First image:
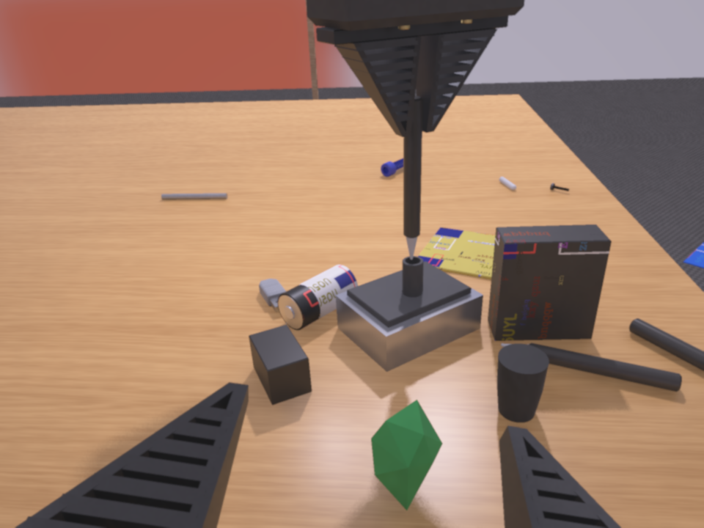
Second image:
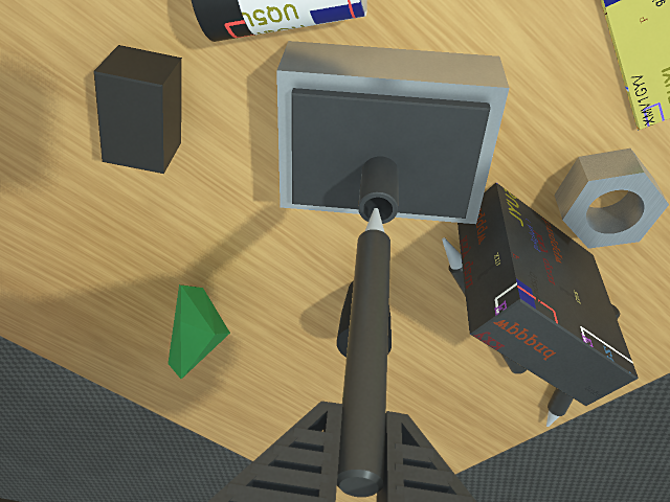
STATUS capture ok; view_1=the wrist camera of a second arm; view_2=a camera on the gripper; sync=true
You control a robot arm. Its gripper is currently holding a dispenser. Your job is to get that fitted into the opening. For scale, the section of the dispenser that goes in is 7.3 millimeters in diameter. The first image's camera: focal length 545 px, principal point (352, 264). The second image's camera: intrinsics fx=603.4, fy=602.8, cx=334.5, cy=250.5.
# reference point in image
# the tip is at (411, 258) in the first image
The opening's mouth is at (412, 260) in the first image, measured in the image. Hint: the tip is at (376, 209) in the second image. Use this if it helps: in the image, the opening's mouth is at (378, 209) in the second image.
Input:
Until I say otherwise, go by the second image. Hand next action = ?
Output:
It's lined up and straight, so guide it straight in.
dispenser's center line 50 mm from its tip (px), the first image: (412, 177)
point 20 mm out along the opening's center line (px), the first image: (413, 229)
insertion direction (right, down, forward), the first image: [0.04, 0.88, 0.47]
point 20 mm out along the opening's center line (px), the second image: (375, 250)
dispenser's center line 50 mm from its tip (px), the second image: (368, 327)
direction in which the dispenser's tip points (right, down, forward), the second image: [0.09, -0.64, 0.76]
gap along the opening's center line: 1 mm
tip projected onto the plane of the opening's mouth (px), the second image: (376, 207)
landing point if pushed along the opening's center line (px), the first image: (411, 260)
